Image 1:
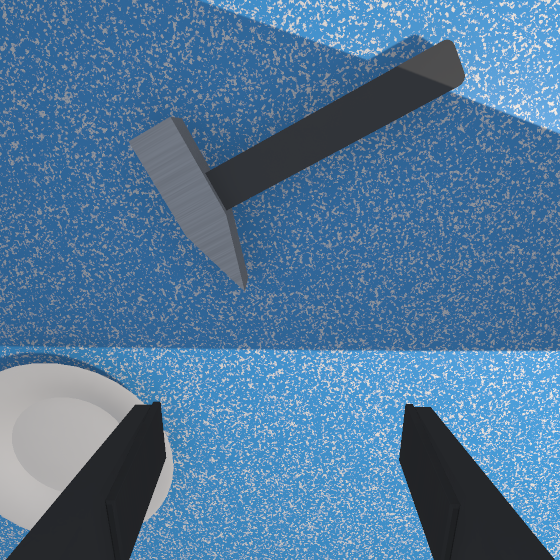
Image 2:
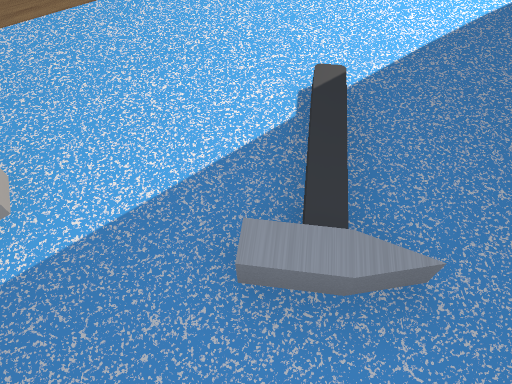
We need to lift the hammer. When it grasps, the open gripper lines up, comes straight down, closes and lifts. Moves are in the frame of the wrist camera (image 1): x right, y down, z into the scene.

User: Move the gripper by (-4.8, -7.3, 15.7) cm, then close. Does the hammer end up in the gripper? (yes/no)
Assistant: yes

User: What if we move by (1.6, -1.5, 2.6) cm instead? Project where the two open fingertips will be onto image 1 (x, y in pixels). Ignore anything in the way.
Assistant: (234, 356) and (427, 357)

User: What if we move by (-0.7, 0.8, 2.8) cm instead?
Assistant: (166, 424) and (356, 426)

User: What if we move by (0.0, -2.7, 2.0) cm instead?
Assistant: (181, 319) and (383, 321)
